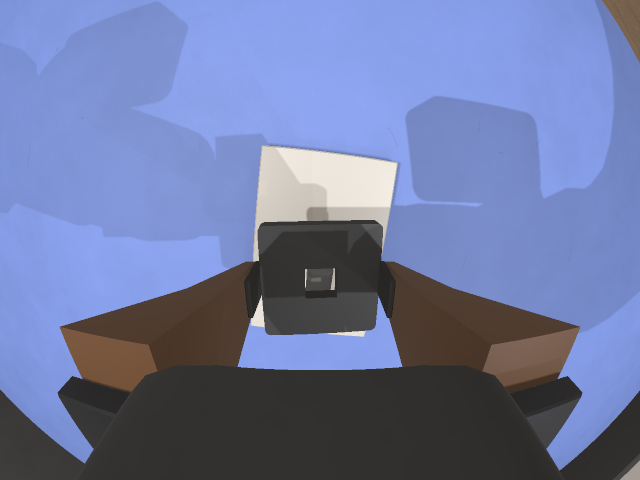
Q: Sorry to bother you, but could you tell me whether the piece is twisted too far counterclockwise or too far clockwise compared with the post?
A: Counterclockwise

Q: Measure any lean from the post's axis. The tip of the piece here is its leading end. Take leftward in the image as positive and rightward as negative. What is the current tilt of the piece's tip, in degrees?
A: 4°

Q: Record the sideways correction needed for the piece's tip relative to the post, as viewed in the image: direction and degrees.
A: Right, 4°

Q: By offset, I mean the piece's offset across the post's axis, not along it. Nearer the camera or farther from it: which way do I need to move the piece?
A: Farther from it.

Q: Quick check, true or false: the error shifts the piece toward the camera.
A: True
